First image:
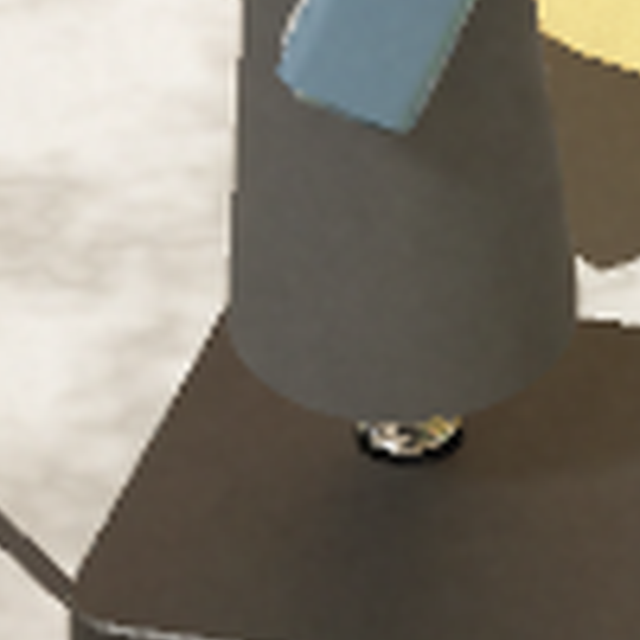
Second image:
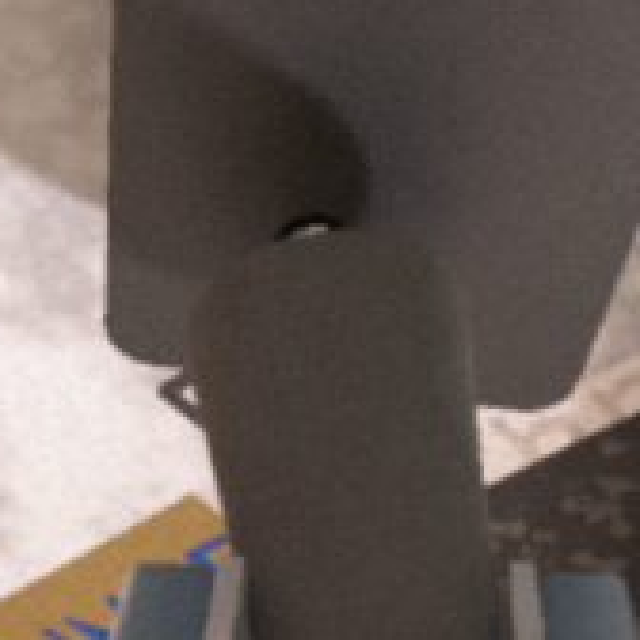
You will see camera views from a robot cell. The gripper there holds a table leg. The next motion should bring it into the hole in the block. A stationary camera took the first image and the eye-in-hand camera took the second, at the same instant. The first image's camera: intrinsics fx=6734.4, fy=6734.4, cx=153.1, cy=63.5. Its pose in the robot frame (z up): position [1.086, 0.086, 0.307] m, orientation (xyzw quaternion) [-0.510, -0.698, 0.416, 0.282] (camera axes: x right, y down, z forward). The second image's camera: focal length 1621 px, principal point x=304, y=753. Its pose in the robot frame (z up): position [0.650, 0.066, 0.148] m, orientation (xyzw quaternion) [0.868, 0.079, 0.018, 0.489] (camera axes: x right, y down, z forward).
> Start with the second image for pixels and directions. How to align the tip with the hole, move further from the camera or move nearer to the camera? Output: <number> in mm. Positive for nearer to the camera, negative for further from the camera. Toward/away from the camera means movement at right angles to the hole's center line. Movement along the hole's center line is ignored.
+0.1
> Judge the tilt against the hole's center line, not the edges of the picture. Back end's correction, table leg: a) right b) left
b
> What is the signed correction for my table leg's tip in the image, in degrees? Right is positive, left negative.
9.0°
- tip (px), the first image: x=408, y=422
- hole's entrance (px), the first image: x=409, y=436
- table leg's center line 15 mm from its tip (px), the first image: x=401, y=276
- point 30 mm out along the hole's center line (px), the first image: x=404, y=105
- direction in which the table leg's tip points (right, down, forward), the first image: [0.06, 0.78, 0.62]
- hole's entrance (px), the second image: x=315, y=248
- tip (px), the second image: x=313, y=256
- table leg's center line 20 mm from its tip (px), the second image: x=337, y=403
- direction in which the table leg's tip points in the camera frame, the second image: [-0.11, -0.85, 0.52]
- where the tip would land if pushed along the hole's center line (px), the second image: x=313, y=248
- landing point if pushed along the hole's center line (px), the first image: x=408, y=435
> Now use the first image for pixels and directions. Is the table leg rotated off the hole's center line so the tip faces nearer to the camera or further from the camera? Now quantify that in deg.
8.9° further
